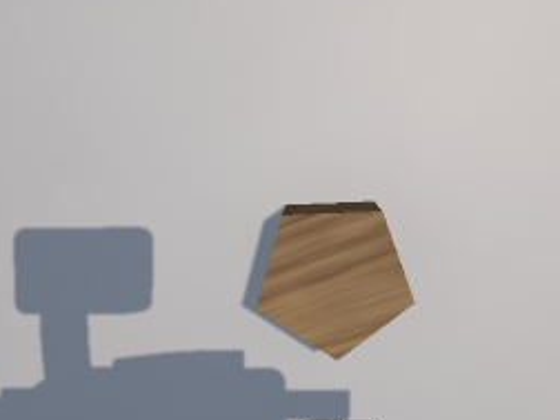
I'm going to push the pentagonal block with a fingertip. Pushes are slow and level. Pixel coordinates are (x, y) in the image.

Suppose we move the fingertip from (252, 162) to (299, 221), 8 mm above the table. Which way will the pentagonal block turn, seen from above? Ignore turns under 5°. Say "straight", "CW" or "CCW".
straight

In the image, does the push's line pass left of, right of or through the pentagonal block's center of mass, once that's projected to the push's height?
Through it

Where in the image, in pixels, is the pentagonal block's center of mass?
(333, 271)

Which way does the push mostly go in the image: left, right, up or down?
down
